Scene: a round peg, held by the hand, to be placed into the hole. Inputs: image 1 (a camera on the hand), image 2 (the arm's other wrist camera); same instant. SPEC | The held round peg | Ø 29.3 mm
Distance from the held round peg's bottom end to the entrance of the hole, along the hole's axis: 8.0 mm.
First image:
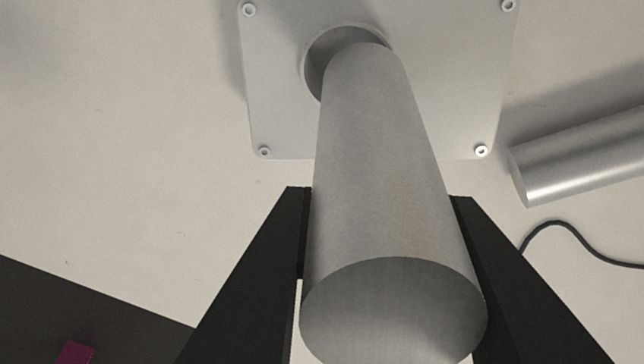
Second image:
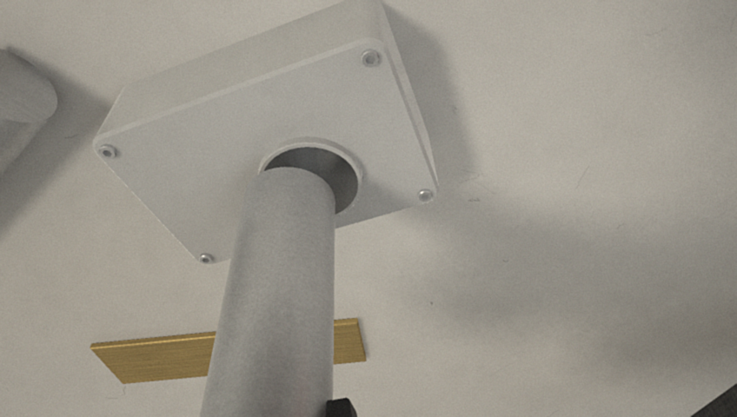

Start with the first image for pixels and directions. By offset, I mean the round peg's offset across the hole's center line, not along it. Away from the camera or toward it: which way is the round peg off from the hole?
away
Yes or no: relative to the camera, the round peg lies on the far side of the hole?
Yes
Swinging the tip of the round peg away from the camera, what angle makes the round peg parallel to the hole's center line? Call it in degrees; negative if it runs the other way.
0
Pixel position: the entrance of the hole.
(347, 70)
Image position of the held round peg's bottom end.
(364, 84)
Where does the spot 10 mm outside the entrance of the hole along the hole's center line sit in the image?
(347, 80)
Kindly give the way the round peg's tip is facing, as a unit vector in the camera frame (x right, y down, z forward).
[0.04, -0.54, 0.84]
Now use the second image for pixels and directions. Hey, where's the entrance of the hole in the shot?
(310, 185)
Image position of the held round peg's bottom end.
(289, 202)
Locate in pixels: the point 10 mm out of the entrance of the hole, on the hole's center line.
(309, 206)
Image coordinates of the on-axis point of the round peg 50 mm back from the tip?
(275, 337)
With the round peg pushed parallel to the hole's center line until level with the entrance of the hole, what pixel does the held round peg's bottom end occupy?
(291, 185)
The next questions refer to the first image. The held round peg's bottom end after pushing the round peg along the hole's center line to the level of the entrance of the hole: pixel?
(363, 76)
